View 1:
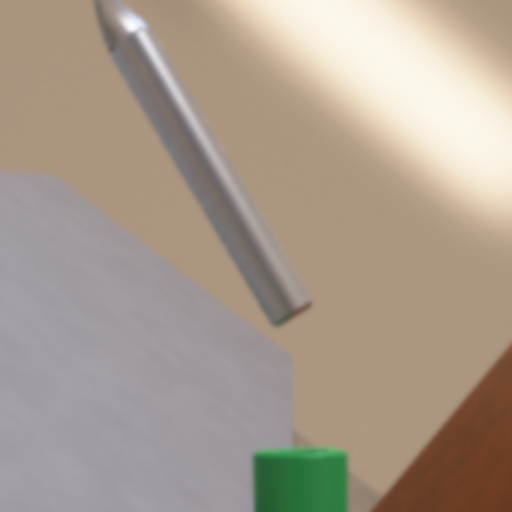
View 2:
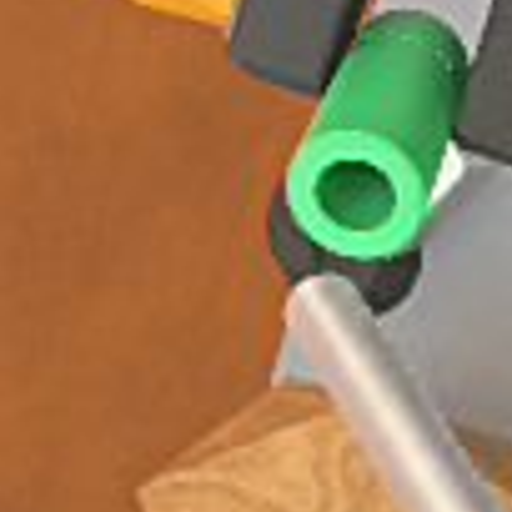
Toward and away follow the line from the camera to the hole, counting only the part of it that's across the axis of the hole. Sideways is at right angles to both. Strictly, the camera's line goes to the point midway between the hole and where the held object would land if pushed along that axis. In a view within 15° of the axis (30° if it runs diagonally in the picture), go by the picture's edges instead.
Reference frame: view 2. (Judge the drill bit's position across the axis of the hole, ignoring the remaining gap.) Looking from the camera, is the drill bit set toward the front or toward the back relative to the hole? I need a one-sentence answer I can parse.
It is set toward the back.
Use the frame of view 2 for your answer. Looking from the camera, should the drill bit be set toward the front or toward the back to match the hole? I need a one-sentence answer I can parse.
It should be set toward the front.
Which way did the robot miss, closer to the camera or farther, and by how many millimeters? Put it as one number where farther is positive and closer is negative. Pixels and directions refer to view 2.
+1 mm
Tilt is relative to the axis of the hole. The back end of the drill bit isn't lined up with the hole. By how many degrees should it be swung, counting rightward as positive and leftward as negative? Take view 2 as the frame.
-30°
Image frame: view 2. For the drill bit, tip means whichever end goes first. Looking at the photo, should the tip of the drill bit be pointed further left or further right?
It should be pointed further right.
